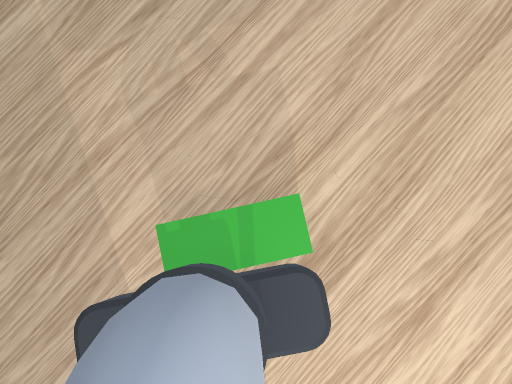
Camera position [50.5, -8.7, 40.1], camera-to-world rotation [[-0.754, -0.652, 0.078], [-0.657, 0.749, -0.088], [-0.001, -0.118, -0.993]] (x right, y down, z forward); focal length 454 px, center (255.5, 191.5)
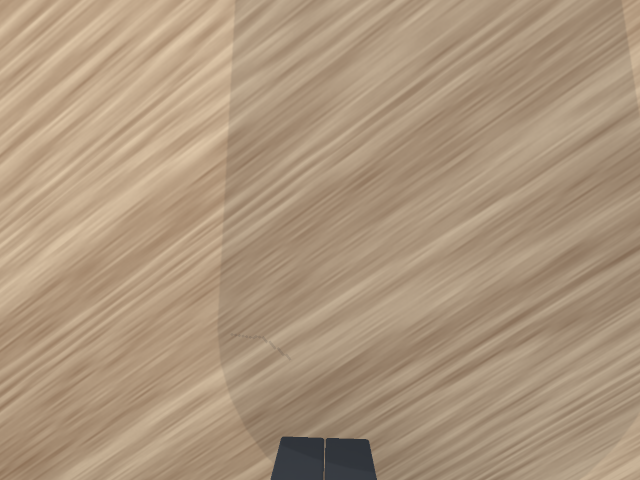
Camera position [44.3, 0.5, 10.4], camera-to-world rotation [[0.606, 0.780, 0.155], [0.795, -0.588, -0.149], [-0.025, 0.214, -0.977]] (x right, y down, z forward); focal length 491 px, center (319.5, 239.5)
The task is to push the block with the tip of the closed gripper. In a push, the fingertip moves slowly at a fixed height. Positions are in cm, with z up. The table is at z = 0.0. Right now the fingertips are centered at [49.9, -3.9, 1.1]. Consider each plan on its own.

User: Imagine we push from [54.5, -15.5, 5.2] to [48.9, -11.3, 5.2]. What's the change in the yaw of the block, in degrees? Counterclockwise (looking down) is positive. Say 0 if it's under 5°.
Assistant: -26

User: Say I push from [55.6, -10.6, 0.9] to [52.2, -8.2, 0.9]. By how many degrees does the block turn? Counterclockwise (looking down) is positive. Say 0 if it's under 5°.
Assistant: 0

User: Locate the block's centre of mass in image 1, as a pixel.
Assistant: [235, 239]

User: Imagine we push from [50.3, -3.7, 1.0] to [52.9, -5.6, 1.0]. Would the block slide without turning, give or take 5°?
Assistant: No

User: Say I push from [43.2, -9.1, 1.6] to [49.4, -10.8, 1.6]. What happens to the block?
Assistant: It slides, and turns counterclockwise by about 20° (seen from above).

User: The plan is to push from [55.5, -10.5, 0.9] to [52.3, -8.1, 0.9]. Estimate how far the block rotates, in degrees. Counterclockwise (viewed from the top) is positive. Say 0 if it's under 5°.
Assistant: 0
